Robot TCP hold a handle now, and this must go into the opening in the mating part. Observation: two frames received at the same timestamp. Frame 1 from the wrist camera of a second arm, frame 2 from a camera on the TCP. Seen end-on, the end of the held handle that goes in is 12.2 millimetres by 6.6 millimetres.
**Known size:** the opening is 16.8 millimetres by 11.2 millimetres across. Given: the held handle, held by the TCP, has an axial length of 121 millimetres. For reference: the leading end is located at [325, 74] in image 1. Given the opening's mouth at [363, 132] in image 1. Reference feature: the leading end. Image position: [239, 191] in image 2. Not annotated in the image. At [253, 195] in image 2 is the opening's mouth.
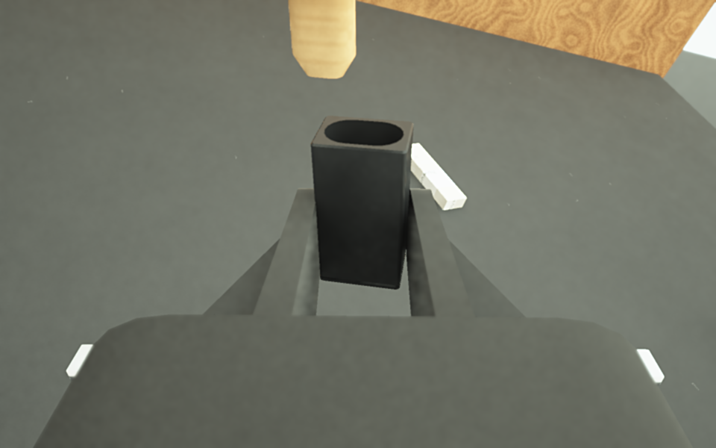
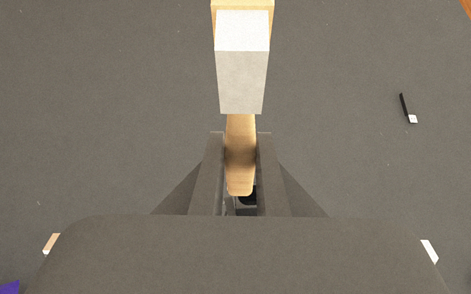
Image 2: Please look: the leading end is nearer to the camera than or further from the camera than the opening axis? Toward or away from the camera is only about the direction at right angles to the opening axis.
nearer
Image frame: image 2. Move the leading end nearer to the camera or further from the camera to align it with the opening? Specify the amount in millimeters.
further, 2.6 mm
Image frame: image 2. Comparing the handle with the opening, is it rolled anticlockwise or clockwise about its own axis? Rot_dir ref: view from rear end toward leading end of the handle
clockwise
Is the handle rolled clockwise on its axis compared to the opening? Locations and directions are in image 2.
yes
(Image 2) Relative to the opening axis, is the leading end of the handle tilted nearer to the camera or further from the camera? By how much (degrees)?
0 deg
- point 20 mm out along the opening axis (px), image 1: [363, 35]
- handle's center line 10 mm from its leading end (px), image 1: [322, 20]
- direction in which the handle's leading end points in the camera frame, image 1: [0.01, 0.80, 0.60]
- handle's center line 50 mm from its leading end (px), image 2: [240, 153]
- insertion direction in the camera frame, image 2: [0.01, 0.41, 0.91]
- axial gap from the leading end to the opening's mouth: 12.7 mm
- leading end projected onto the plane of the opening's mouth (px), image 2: [239, 198]
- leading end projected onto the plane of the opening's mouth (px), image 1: [327, 132]
